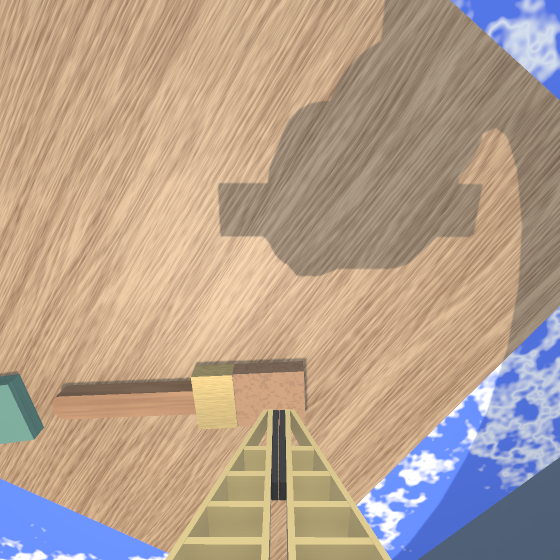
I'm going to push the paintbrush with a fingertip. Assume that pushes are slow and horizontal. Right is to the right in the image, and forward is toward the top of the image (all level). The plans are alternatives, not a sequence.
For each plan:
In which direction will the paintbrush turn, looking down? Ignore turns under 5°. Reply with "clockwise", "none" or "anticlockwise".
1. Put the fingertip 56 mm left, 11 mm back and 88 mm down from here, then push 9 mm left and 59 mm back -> anticlockwise
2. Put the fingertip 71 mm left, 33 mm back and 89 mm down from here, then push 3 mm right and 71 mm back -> anticlockwise
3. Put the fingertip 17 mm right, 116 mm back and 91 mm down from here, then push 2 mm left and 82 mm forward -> anticlockwise
